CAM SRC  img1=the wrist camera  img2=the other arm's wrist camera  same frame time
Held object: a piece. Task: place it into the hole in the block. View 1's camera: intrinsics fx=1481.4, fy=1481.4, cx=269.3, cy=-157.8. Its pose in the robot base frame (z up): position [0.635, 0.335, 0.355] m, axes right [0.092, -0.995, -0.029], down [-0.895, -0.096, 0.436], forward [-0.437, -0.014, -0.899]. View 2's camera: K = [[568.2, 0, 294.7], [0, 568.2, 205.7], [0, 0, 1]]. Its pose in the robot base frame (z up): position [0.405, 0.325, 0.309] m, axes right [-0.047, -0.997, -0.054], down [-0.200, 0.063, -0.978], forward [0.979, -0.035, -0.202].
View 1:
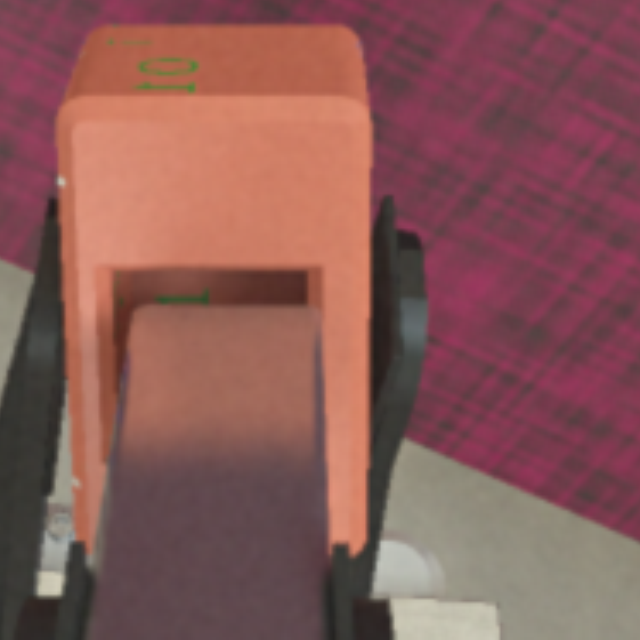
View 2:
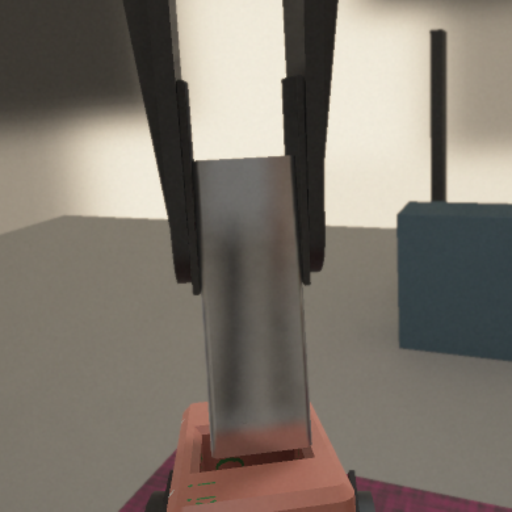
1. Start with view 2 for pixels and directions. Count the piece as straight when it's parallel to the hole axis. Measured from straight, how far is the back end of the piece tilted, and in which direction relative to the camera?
3°, toward the camera

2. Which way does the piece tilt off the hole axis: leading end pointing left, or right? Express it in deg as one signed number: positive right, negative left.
0

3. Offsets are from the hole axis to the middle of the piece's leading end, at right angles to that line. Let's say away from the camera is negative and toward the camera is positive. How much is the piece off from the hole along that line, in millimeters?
+1.0 mm

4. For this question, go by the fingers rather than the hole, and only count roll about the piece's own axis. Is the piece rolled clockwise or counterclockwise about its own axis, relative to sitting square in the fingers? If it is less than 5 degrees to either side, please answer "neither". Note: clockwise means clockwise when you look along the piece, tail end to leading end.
neither

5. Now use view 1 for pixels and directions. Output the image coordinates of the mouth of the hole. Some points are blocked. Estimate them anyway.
x=210, y=365

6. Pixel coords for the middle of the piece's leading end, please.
x=228, y=386

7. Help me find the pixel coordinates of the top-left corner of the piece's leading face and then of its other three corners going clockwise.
x=131, y=305, x=322, y=305, x=321, y=465, x=137, y=464

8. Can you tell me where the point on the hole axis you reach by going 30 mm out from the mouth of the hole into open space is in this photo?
x=191, y=565

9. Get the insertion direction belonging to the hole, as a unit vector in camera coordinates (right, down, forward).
[0.01, -0.24, 0.97]

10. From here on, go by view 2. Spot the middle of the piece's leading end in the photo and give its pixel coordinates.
x=259, y=430

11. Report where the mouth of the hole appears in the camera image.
x=249, y=440

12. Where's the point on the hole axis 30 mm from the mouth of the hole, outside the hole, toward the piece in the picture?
x=240, y=300

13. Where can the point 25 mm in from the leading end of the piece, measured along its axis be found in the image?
x=251, y=314

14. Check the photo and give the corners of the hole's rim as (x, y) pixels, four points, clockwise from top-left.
x=201, y=428, x=292, y=417, x=306, y=455, x=198, y=469

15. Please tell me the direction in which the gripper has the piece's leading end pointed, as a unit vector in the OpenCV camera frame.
[0.06, 1.00, 0.05]

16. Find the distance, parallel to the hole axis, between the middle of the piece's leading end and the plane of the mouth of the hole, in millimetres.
2.2 mm

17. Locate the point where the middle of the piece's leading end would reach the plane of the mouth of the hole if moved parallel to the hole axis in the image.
x=259, y=441

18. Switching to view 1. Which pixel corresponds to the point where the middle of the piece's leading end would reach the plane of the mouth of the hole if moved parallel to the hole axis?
x=229, y=374

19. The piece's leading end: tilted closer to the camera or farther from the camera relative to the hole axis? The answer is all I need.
closer

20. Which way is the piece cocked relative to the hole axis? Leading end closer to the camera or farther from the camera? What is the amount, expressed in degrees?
3 degrees closer
